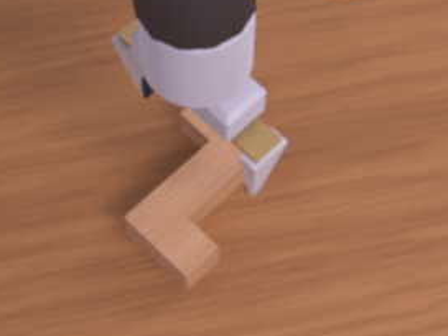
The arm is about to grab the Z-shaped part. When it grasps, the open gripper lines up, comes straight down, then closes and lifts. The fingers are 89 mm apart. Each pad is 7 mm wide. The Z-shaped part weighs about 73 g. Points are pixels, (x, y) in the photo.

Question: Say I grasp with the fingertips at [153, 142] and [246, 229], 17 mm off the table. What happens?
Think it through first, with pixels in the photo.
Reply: Way in: clear.
The fingers overlap it by 8 mm from their tips.
Width at the pads: 28 mm
Once gripped, the pads press on it head-on.
Weight: about 73 g
Center of mass: [199, 186], 1 mm horizontally from the middle of where it's gripped
The pads can hold that.
Answer: It's held firmly, and lifts cleanly.
